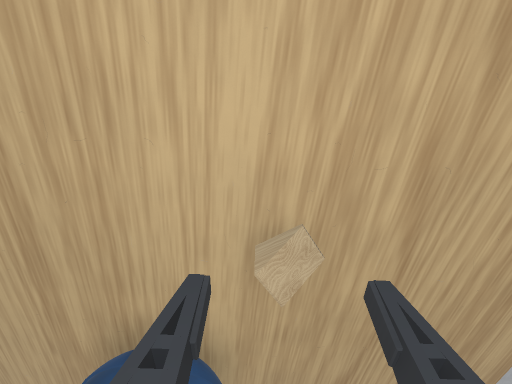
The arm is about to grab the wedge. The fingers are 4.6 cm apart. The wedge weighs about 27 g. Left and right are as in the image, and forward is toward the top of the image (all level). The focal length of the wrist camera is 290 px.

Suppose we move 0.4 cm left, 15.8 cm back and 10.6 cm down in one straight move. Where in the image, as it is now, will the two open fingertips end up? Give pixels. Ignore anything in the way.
(239, 318) and (291, 319)

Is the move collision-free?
Yes.

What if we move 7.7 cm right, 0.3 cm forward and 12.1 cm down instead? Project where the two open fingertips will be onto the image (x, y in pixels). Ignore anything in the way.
(357, 139) and (428, 141)

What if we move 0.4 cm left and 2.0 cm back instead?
(203, 326) and (341, 331)

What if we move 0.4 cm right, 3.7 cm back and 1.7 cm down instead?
(233, 315) and (345, 319)

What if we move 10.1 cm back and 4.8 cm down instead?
(235, 339) and (310, 342)

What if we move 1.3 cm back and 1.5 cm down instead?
(219, 278) and (346, 282)
